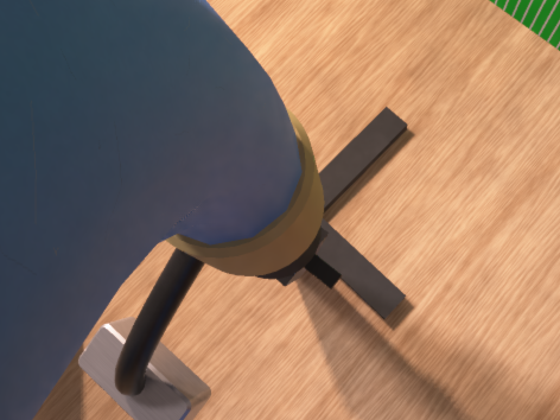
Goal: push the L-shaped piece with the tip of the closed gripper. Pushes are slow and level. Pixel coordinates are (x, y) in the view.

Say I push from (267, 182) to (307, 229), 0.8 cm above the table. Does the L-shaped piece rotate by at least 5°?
Yes
